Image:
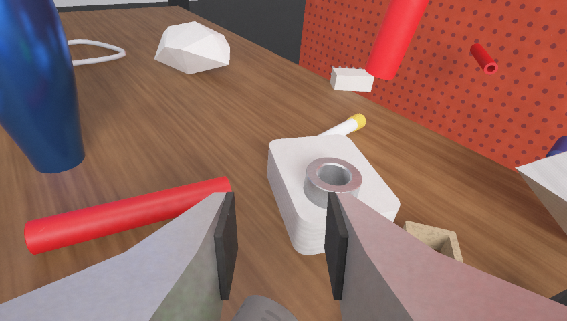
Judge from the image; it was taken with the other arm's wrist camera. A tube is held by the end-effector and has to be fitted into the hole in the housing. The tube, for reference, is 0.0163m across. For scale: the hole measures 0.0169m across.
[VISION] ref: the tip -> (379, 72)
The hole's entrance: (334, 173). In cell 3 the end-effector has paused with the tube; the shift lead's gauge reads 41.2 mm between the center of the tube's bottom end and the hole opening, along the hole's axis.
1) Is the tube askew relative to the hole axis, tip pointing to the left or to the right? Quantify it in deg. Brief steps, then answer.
Tip at (379, 72)
30 mm back along its center line: (403, 13)
If it were straight, that would be at (395, 11)
The difference has a component of 8.1 px to the right
At about 2.18 px/mm, that's 8.1 / 2.18 = 3.7 mm
Its top leans asin(3.7 / 30) = 7° that way, so its tip points to the left
=> 7 deg left
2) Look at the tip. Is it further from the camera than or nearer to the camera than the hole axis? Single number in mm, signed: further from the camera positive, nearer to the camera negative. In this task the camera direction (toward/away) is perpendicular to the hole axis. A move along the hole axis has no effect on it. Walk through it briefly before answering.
Tip at (379, 72), hole at (334, 173)
Gap along the axis ≈ 41.2 mm
Pushed straight in, it lands at (361, 137)
Its miss has a component of 41.4 px further from the camera
Scale that way ≈ 0.97 px/mm
Offset = 41.4 / 0.97 = 42.7 mm
=> 42.7
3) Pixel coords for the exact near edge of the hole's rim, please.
(331, 183)
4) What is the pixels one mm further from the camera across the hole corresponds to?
1.2
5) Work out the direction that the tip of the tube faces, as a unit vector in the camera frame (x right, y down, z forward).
[-0.18, 0.74, 0.64]
